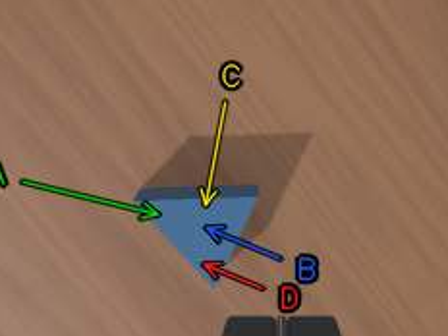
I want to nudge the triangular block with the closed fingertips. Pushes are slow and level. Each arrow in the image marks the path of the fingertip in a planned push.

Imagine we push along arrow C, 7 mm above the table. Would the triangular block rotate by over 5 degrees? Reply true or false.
false

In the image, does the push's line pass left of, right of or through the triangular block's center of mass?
Through it

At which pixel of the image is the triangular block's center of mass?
(203, 222)
